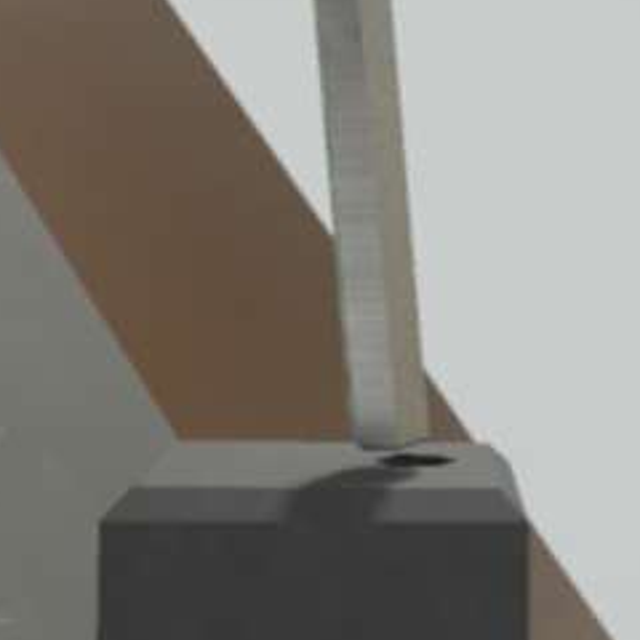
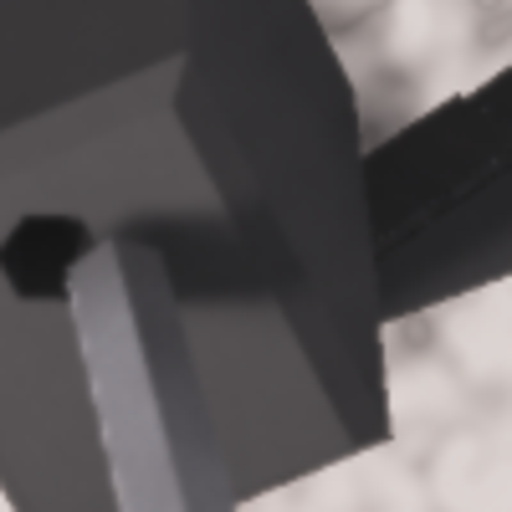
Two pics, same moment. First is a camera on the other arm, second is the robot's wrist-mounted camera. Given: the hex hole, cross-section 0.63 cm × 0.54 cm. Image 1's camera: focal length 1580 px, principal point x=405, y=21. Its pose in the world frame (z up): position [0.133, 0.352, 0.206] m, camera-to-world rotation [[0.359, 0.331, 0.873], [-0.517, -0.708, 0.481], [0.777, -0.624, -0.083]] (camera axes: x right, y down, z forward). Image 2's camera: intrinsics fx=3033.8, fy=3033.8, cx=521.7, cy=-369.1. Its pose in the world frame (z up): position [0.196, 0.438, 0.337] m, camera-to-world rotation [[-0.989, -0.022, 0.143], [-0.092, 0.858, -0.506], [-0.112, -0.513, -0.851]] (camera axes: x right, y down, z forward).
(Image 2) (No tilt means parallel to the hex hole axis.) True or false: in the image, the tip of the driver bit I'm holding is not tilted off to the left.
False
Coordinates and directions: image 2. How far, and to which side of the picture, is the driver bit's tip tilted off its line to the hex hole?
9° to the left
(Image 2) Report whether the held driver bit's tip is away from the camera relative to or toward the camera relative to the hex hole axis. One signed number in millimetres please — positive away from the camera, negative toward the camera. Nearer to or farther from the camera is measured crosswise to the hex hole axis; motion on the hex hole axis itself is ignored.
0.0
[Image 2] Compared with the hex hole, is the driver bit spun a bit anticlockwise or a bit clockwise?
clockwise
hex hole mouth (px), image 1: x=415, y=460
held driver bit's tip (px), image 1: x=390, y=440
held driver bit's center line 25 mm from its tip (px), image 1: x=360, y=95
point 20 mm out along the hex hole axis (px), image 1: x=415, y=188
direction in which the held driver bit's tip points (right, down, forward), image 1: [0.09, 1.00, 0.04]
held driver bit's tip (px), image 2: x=116, y=278
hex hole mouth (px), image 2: x=49, y=257
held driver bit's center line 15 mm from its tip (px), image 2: x=158, y=436
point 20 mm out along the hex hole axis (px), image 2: x=33, y=469
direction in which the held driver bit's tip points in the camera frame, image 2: [-0.26, -0.35, 0.90]
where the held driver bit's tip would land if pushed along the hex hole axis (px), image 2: x=116, y=260
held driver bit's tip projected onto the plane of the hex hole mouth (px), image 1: x=390, y=468
